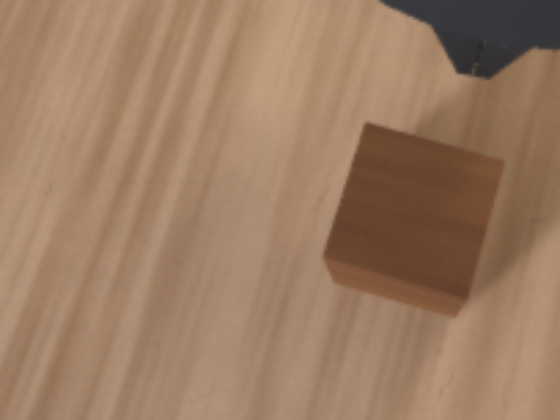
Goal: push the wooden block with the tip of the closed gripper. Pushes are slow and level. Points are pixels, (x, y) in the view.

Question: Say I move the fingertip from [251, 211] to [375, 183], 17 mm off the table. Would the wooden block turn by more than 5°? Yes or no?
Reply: Yes
